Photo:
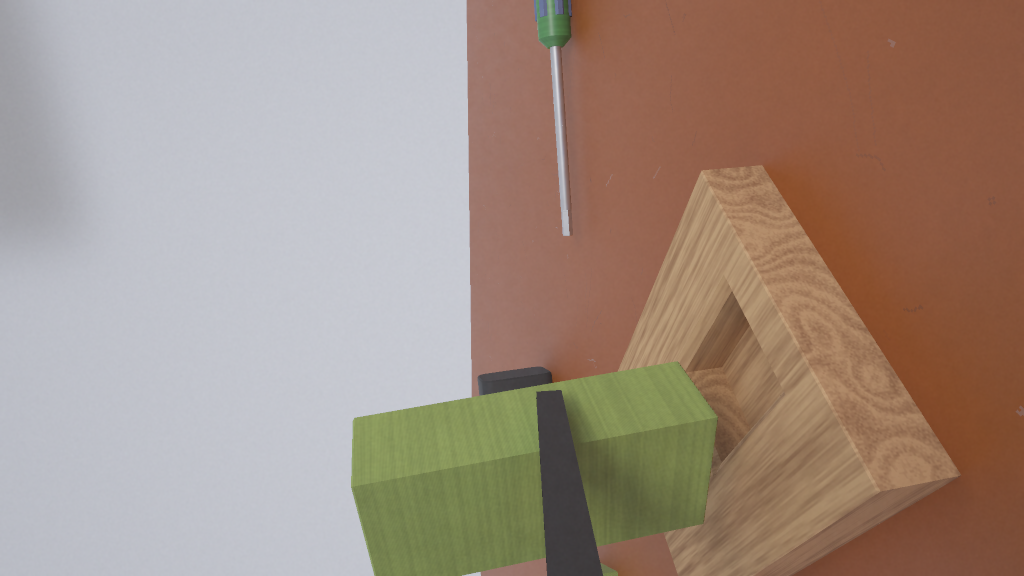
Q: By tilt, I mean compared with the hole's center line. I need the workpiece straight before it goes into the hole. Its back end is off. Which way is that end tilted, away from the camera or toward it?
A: Away from the camera.
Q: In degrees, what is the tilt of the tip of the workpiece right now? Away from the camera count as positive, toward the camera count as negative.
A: -3°
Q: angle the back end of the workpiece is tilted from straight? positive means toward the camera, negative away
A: -3°
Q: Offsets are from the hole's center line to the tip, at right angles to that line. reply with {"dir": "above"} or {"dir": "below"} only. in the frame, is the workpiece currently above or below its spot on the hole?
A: {"dir": "below"}
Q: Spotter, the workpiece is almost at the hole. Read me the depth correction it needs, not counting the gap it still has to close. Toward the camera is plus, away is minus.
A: -2 mm
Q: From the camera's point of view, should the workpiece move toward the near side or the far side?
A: Toward the far side.
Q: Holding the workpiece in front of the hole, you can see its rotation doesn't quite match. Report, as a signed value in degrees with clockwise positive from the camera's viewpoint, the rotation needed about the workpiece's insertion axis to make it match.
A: +23 degrees
